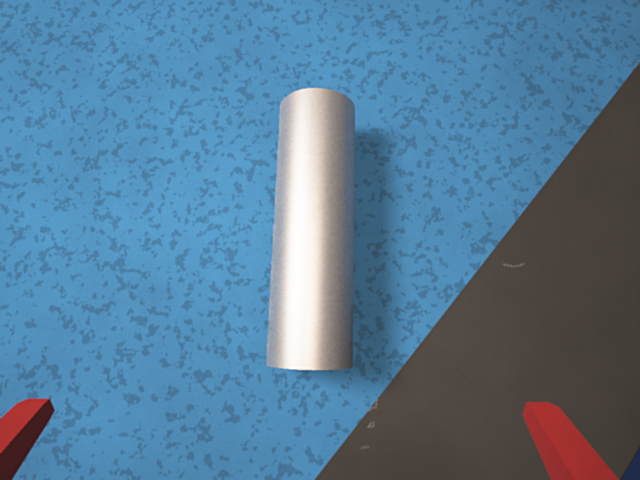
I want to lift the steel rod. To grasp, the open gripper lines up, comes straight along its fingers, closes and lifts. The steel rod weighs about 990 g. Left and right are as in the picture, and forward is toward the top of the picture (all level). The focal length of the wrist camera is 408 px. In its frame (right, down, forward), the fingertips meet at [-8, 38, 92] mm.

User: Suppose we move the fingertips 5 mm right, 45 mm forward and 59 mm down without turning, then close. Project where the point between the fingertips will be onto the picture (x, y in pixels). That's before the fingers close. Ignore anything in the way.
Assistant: [316, 256]

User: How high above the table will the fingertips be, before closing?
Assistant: 42 mm

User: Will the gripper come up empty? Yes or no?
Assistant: Yes

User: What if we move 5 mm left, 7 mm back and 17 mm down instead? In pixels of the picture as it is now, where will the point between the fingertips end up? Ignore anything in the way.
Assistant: [274, 421]

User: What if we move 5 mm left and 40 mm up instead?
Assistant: [211, 460]

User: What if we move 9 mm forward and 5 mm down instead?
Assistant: [288, 362]

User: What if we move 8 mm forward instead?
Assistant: [286, 367]
